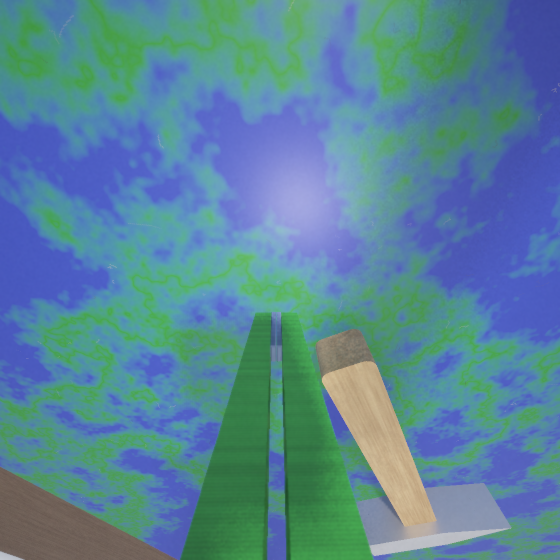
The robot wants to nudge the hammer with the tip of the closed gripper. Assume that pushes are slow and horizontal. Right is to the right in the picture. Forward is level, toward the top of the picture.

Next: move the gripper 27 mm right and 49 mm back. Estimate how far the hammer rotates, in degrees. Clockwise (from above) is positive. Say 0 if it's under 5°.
0

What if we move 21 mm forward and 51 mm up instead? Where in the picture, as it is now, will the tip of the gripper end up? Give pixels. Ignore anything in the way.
[275, 384]
